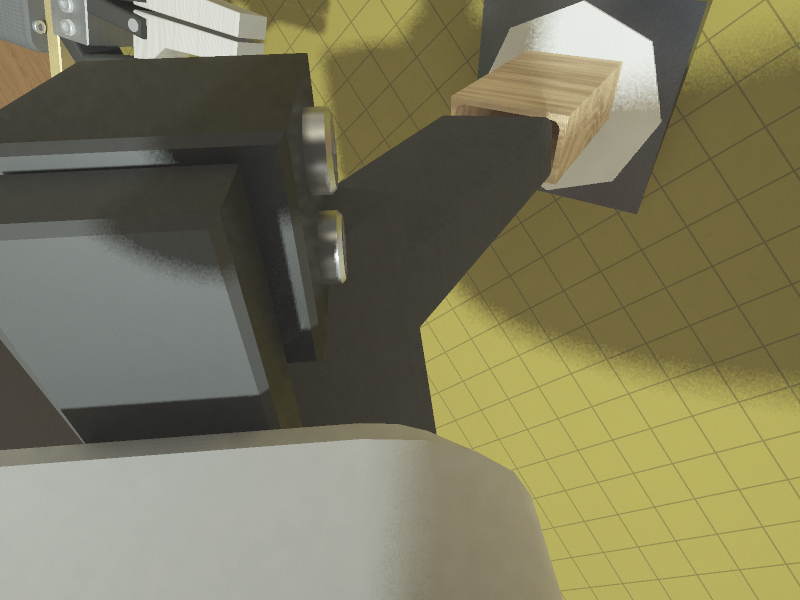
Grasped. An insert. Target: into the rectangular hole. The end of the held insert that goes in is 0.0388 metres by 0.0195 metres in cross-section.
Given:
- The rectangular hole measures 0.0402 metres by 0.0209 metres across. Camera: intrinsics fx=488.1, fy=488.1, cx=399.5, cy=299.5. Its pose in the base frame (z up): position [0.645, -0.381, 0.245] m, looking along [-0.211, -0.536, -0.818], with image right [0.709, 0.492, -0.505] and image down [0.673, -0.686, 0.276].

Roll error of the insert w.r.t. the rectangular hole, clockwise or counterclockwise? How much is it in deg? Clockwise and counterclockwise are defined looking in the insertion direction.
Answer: counterclockwise, 8.8 degrees

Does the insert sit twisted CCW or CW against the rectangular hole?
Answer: It sits twisted 8.8° CCW.

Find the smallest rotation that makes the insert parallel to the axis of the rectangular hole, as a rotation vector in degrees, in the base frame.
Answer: [0, 0, 0]

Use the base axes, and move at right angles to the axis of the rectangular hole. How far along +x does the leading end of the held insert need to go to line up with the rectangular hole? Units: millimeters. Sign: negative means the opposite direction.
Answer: -2

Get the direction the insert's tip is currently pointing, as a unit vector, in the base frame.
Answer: [-0.13, 0.29, -0.95]

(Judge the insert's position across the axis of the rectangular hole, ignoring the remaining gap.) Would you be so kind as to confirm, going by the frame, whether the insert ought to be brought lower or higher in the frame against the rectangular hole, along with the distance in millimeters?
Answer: Lower, 8 mm

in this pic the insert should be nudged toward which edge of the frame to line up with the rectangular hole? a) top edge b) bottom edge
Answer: b

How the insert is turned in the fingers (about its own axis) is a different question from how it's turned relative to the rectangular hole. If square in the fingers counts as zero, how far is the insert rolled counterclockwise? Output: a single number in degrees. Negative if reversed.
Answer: 8.8

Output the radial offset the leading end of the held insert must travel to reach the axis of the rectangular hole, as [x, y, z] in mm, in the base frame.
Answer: [-2.2, -8.8, -2.4]

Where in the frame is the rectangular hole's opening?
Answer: [502, 140]

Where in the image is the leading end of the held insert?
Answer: [493, 145]

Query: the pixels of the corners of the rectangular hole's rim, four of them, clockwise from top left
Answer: [455, 103], [561, 121], [550, 178], [452, 156]

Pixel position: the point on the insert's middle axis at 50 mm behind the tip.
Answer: [417, 211]

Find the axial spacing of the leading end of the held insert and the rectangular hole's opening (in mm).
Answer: 23 mm

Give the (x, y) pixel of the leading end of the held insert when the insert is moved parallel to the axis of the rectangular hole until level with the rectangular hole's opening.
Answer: [519, 123]
